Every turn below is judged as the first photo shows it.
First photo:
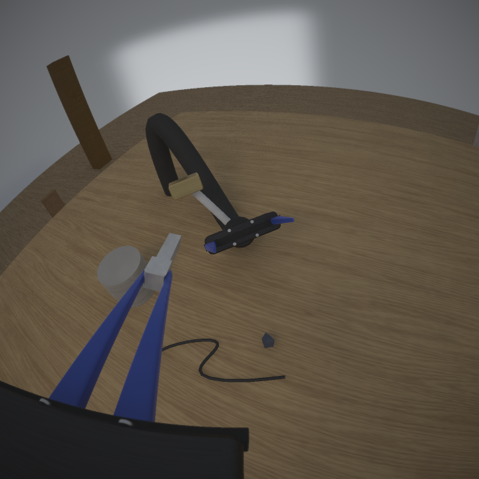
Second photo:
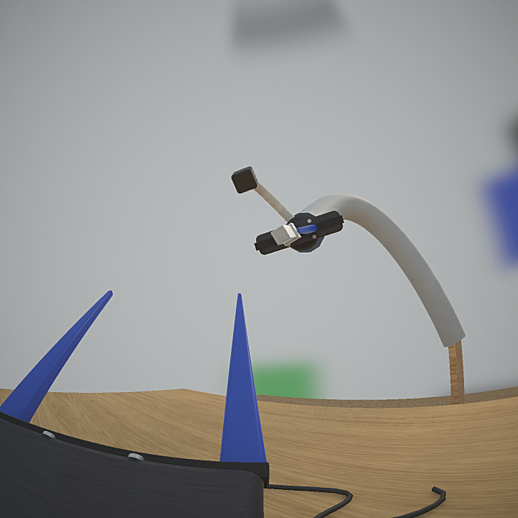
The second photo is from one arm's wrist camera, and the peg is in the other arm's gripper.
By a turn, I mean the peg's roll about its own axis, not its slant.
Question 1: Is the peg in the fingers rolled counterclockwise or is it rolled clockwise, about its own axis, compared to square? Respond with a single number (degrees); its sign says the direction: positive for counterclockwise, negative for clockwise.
-14
